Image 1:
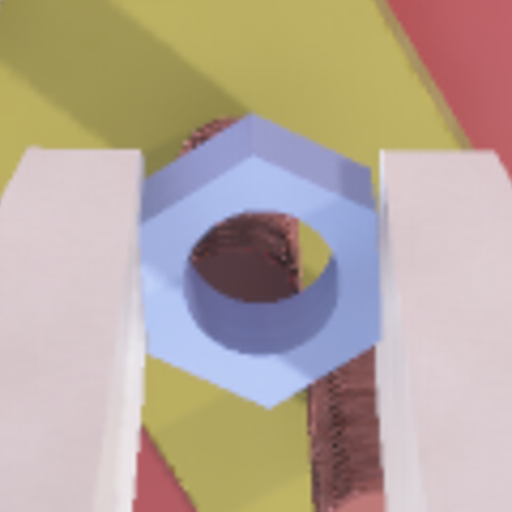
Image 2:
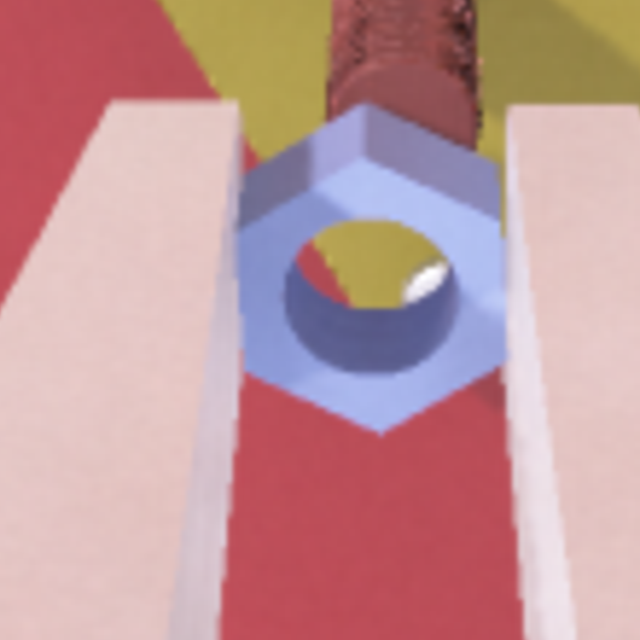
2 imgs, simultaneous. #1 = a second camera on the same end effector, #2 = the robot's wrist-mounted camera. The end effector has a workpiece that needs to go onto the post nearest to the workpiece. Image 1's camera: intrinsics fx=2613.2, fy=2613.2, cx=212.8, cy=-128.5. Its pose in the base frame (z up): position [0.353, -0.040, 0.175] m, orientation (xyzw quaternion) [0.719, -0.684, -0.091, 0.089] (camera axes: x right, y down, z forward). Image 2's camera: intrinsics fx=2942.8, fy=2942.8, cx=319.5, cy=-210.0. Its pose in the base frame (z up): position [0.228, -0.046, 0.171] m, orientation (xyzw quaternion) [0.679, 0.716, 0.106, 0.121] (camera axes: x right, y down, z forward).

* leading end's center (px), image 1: [259, 234]
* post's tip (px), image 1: [234, 311]
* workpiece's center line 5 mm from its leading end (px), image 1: [260, 270]
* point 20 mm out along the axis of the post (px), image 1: [234, 477]
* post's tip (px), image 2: [402, 129]
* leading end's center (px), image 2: [374, 234]
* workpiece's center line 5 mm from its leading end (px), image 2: [372, 280]
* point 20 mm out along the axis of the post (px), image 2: [401, 324]
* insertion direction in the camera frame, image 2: [0.03, -0.32, 0.95]
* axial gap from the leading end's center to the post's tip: 1 mm
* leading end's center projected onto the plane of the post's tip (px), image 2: [374, 223]
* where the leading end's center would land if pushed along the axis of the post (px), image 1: [259, 226]
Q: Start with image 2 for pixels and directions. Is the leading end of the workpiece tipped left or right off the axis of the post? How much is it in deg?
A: 0.3 degrees right
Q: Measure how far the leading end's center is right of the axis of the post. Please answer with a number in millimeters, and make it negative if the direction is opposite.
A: -1
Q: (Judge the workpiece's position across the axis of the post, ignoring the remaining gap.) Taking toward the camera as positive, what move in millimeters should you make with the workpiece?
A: 5 mm
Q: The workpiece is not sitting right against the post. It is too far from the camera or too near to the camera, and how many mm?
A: Too far from the camera, by 5 mm.
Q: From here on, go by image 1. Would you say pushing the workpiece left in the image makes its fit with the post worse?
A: No
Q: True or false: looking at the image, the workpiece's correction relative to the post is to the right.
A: False
